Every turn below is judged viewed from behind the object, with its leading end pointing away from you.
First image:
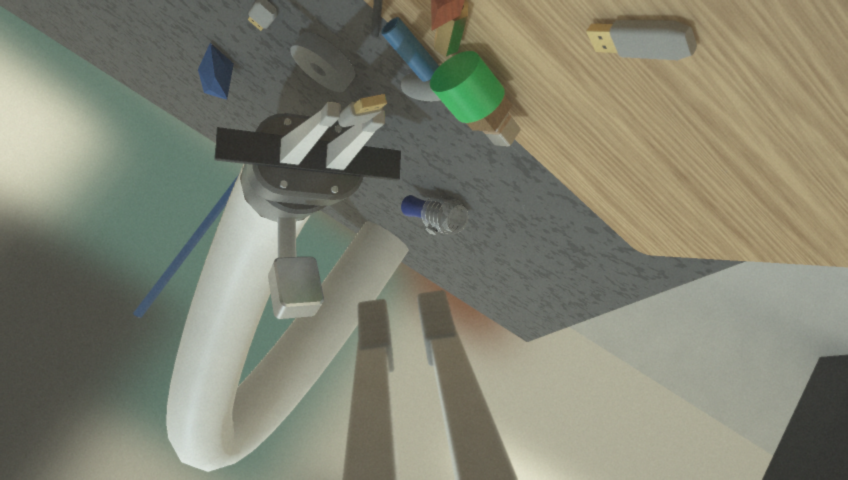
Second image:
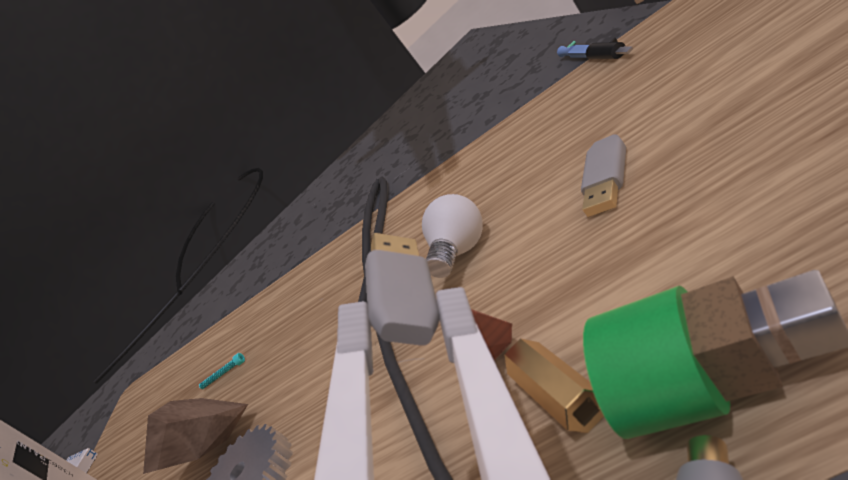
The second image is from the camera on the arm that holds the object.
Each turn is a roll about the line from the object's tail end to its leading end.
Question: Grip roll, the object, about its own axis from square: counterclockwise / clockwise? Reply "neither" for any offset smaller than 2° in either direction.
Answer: clockwise
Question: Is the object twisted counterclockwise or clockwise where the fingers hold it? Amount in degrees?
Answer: 19.2° clockwise
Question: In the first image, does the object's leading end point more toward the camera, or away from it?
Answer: toward
